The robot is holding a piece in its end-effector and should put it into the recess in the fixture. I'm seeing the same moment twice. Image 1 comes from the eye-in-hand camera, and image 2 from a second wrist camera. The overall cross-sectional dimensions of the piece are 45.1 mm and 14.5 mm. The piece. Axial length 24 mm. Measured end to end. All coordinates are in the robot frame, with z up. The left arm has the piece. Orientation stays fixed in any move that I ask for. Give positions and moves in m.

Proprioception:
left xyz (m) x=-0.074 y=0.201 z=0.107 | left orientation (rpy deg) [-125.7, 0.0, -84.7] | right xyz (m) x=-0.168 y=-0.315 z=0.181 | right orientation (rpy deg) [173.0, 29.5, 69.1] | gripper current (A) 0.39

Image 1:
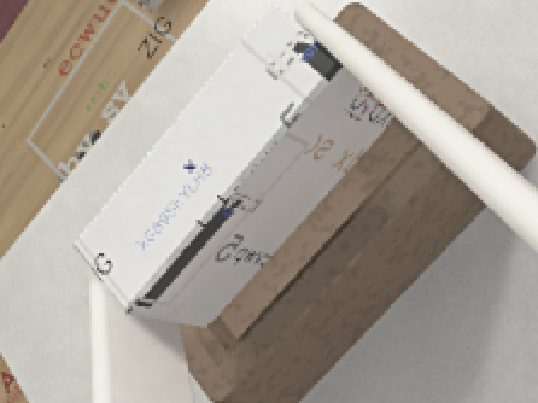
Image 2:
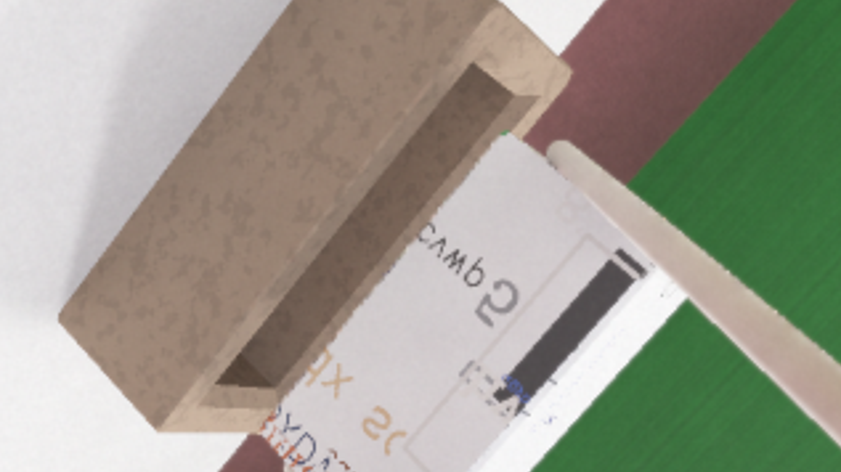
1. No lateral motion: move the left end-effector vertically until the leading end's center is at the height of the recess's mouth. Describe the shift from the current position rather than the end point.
x=0.000 y=0.000 z=-0.008
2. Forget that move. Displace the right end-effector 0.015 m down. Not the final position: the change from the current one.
x=0.000 y=0.000 z=-0.015
